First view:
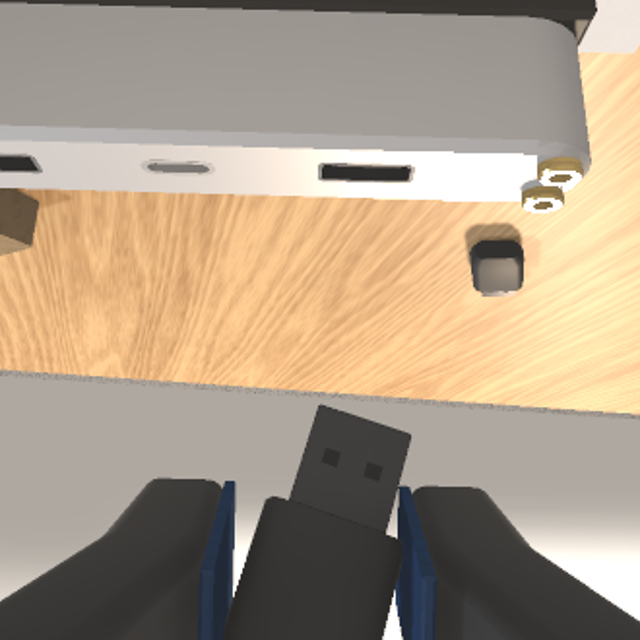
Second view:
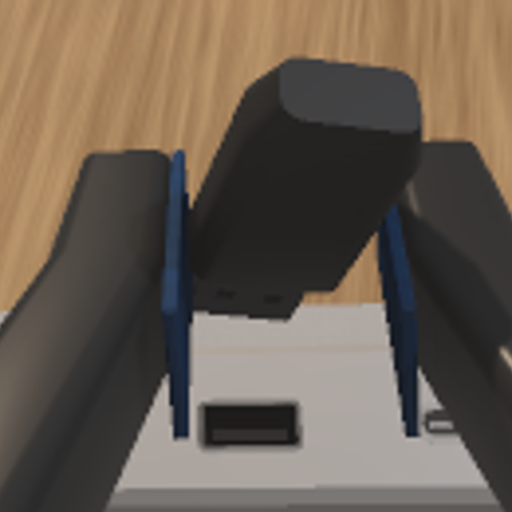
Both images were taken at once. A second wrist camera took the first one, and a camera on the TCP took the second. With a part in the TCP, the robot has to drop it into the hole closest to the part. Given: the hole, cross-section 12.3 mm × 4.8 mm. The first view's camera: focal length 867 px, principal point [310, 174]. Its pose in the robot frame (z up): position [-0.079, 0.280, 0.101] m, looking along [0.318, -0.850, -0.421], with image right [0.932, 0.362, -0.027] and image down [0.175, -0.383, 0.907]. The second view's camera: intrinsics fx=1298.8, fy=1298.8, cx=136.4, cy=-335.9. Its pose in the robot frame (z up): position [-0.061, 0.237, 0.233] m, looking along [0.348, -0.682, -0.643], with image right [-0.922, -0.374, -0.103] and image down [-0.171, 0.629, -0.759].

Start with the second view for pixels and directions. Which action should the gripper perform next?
Swing the part's back end 16 degrees left and 3 degrees away from the camera, pivoting on its leading end. Move the part 1 mm towards the camera. Then slide it straight in.
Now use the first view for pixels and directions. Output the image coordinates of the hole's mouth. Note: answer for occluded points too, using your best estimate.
[366, 173]
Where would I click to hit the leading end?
[364, 421]
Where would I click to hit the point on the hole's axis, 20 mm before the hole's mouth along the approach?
[366, 312]
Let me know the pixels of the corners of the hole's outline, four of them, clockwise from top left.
[322, 164], [411, 167], [408, 181], [321, 179]
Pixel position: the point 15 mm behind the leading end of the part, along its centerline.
[328, 545]
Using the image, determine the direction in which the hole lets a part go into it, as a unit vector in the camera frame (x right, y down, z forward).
[0.03, -0.91, 0.42]
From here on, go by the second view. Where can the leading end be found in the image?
[236, 297]
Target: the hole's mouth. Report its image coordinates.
[249, 425]
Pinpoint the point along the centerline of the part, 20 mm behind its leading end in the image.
[281, 216]
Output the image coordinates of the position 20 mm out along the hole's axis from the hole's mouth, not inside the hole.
[241, 361]
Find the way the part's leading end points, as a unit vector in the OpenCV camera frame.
[-0.18, 0.73, 0.65]
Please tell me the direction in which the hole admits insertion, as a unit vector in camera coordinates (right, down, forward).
[0.10, 0.76, 0.64]
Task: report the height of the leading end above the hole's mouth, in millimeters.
34 mm
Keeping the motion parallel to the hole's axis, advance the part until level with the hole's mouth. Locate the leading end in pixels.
[250, 412]
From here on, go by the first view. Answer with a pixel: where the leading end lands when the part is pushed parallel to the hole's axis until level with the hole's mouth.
[364, 177]
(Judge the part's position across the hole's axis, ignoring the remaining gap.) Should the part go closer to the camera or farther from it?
Closer
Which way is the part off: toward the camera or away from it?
Away from the camera, 1 mm.
